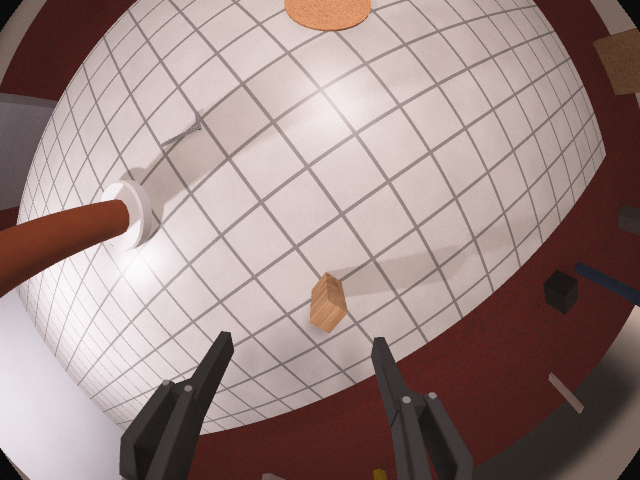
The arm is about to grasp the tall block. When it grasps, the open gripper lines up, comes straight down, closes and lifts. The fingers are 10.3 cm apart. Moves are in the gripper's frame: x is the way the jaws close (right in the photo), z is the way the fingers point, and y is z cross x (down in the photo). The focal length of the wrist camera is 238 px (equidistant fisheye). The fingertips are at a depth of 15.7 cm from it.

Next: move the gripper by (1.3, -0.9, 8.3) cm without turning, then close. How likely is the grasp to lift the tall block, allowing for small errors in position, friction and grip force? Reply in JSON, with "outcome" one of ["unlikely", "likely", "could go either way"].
{"outcome": "likely"}

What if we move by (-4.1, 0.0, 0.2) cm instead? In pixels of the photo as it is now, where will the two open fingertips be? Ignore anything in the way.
(187, 333) and (316, 346)

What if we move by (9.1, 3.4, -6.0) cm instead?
(361, 442) and (493, 412)

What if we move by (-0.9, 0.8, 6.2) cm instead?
(244, 309) and (349, 313)
